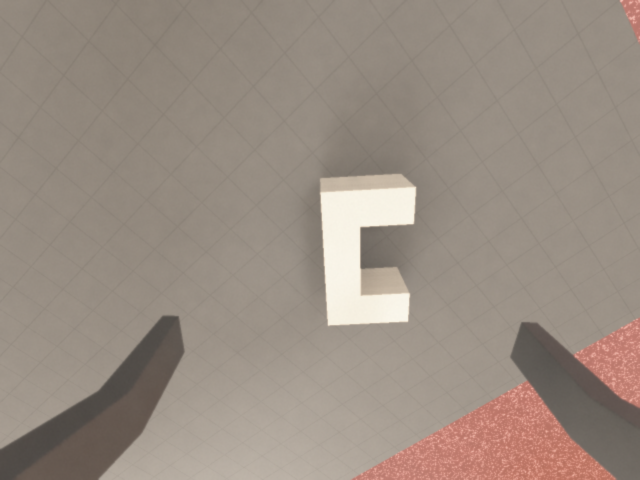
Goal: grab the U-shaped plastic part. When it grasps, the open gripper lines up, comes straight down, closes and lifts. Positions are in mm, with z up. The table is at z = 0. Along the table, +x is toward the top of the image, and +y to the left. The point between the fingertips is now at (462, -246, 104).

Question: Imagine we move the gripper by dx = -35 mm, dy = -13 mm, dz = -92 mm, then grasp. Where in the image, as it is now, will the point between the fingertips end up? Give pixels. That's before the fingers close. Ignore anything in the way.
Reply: (356, 277)

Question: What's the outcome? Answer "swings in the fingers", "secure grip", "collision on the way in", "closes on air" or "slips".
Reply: secure grip

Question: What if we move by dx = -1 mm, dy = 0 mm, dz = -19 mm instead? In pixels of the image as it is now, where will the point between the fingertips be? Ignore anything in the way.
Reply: (344, 300)

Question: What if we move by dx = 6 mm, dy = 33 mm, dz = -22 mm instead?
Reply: (240, 275)
